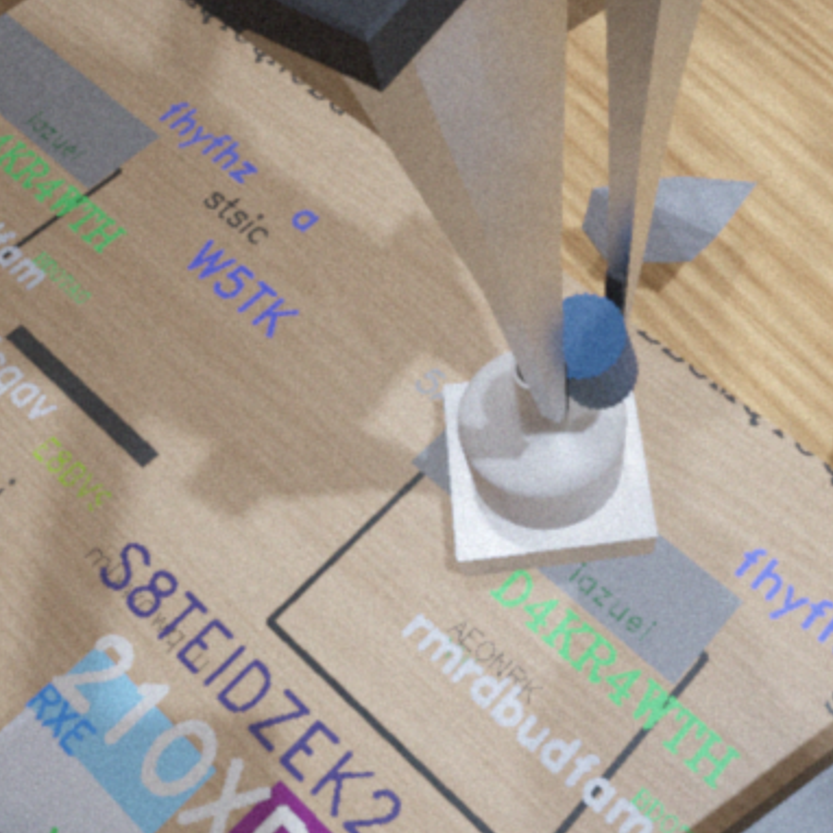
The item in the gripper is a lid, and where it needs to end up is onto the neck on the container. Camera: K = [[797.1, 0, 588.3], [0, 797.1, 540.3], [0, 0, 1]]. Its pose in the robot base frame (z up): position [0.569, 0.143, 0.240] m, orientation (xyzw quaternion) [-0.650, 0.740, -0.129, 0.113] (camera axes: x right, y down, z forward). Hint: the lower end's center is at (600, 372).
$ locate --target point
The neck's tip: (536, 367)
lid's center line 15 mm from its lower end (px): (590, 353)
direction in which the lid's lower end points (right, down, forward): [0.17, 0.10, 0.98]
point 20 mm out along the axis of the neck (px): (531, 323)
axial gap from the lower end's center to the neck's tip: 3 mm
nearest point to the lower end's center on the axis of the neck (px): (535, 361)
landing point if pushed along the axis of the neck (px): (600, 378)
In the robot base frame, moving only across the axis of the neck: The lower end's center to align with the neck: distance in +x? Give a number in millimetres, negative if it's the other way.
5
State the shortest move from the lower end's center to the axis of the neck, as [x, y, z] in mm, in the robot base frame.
[5.5, 16.6, 0.0]
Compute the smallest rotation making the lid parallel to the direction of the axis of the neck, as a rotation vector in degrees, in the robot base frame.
[11, 12, 0]
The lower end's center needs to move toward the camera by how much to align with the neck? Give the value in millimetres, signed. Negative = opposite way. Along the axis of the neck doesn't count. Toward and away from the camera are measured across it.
-4
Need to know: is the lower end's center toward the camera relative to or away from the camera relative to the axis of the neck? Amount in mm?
4 mm toward
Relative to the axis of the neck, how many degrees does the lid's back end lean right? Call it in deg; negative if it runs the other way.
-10
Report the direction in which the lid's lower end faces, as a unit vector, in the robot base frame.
[0.21, -0.20, -0.96]
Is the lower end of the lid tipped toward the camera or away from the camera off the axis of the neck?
away
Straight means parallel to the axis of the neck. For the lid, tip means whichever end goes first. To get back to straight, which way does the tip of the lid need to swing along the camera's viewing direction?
Toward the camera
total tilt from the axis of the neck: 17 degrees
